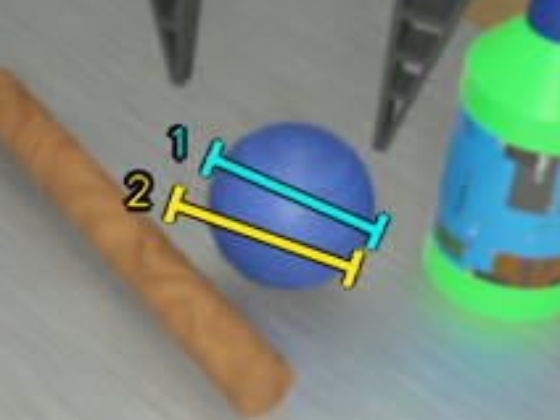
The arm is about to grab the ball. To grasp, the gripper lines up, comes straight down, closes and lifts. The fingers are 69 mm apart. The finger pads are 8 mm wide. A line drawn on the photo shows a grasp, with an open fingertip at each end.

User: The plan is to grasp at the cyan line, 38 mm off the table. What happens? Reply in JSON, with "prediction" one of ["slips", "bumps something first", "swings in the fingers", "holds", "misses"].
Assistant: {"prediction": "holds"}
